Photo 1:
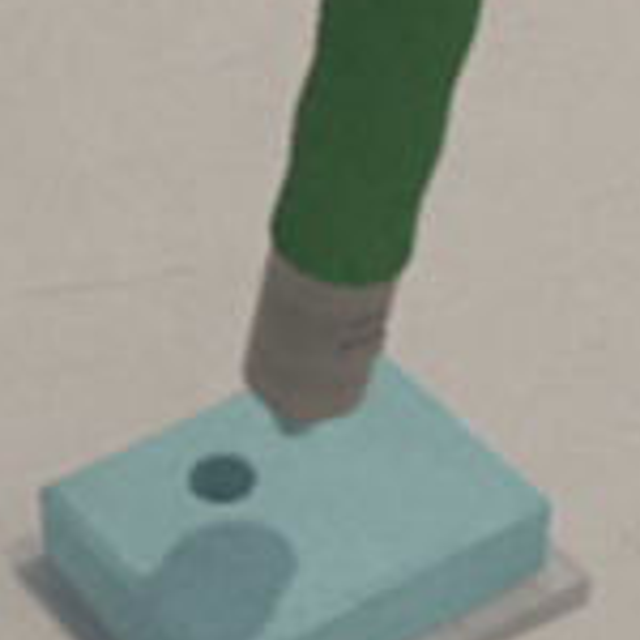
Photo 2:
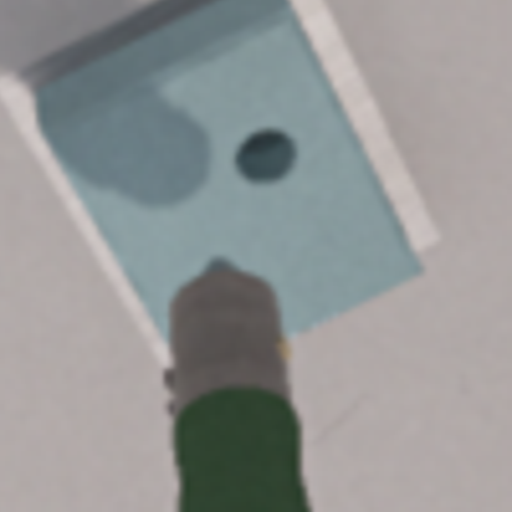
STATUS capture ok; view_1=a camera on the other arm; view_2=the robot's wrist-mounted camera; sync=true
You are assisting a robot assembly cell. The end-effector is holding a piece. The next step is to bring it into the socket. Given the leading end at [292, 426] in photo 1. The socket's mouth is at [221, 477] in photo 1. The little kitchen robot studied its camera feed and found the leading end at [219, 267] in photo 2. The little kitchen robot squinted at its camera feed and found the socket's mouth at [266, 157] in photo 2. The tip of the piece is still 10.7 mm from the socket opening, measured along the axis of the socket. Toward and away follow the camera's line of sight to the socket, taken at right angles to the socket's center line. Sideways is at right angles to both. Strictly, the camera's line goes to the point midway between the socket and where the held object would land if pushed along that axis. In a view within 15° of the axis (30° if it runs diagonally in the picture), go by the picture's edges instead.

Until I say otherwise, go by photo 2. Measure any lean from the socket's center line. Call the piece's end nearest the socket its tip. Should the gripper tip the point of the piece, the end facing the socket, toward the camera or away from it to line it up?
Away from it
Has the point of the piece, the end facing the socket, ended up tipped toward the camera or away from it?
Toward the camera
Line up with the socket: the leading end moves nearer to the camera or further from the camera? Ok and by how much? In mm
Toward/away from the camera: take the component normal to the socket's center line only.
Nearer, 3 mm
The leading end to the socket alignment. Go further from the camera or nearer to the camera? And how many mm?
Nearer, 3 mm
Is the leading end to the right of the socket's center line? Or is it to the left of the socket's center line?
Left
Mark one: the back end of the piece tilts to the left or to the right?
left
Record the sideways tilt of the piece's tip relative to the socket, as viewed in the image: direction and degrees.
Right, 7°
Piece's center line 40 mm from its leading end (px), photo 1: [397, 19]
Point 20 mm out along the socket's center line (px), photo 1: [216, 293]
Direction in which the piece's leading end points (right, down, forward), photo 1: [-0.13, 0.64, 0.76]
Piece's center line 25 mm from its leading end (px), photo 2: [239, 472]
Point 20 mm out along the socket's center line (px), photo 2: [309, 271]
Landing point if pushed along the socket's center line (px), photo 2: [201, 207]
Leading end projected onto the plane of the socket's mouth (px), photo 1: [291, 521]
